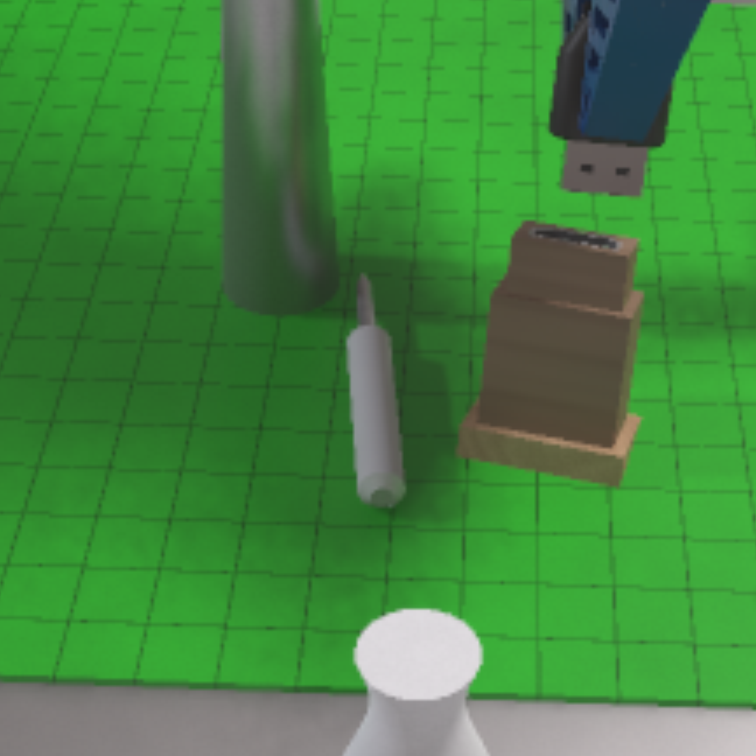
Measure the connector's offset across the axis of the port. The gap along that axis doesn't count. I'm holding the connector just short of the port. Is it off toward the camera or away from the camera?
It's off away from the camera.

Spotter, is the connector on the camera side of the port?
No

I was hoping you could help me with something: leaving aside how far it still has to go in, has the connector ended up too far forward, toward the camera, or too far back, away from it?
back

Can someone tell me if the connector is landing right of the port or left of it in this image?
It's landing right of it.

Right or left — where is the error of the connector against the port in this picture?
Right
